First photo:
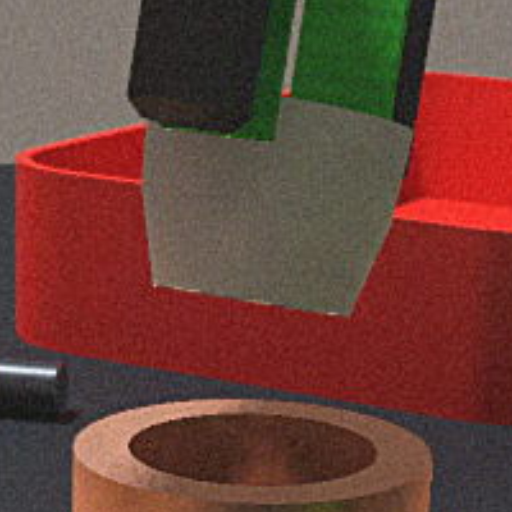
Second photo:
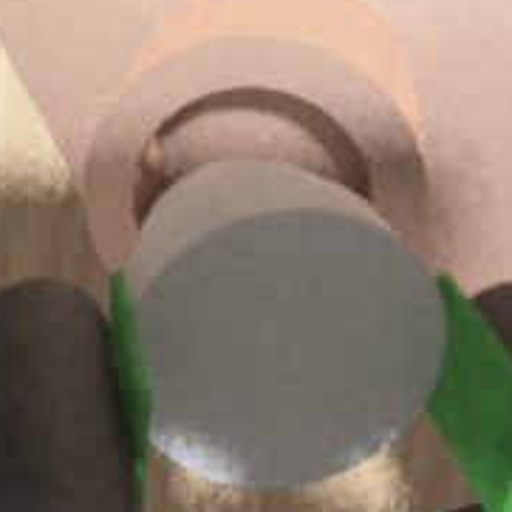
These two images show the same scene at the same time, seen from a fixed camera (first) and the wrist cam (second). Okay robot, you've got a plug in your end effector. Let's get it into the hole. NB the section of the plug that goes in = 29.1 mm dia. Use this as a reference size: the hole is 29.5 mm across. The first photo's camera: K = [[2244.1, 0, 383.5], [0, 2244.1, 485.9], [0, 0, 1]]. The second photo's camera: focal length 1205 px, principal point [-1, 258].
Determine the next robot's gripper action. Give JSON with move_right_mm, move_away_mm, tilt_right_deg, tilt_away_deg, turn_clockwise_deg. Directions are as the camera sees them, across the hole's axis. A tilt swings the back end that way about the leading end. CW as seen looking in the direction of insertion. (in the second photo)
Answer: {"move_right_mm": -0.1, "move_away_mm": 1.0, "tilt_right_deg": -16, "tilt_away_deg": 1, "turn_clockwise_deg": 0}
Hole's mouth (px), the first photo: [253, 447]
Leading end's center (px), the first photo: [251, 300]
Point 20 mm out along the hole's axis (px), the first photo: [258, 282]
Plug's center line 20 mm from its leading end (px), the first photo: [278, 129]
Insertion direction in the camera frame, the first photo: [-0.05, 0.95, 0.30]
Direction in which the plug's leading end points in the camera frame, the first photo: [-0.16, 0.99, 0.06]
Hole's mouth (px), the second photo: [249, 201]
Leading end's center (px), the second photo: [239, 253]
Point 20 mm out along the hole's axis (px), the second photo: [234, 270]
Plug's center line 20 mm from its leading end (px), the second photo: [278, 344]
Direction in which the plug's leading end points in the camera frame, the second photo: [-0.01, -0.45, 0.90]
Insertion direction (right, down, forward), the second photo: [0.26, -0.42, 0.87]
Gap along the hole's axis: 18 mm
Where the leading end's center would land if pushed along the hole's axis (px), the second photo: [251, 194]
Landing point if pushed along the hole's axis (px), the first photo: [246, 446]
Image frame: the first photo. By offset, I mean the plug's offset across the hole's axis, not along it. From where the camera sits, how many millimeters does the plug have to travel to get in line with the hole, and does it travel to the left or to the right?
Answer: 1 mm, to the right
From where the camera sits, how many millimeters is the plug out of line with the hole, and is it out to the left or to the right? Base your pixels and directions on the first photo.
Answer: 1 mm, to the left
